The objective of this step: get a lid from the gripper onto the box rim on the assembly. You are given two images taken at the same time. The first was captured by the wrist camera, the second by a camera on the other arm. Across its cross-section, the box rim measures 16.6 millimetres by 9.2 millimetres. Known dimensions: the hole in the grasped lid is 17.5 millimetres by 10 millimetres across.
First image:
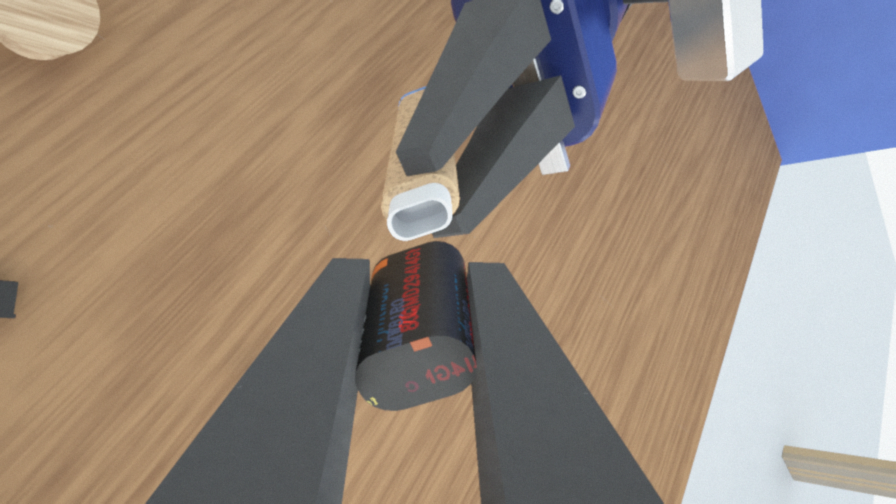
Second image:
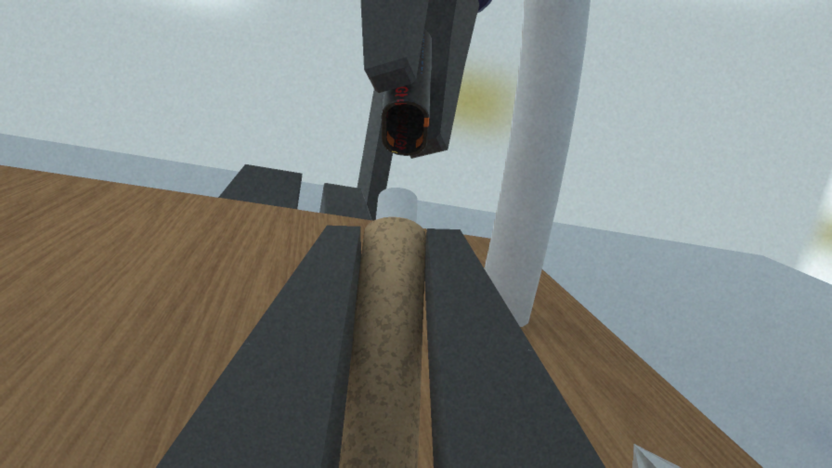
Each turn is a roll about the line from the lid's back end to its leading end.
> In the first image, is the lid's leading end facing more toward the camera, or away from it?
Away
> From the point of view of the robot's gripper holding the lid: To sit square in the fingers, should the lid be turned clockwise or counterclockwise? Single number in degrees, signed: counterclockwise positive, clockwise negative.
-22
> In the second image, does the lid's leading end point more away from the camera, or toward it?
Toward
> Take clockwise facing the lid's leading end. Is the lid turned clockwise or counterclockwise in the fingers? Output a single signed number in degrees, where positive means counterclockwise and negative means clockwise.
-22
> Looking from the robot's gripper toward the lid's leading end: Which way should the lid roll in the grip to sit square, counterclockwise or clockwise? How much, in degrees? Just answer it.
Clockwise, 22°
